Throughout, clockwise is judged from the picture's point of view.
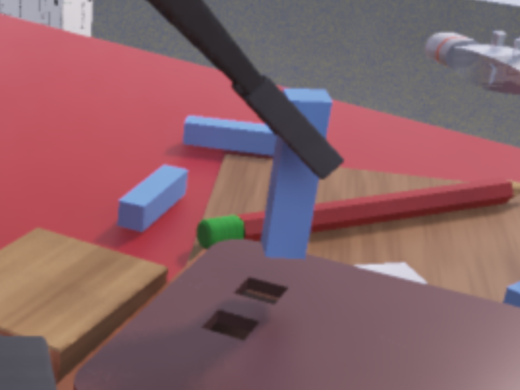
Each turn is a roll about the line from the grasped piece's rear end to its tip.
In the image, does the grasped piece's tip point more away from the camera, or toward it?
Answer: Away
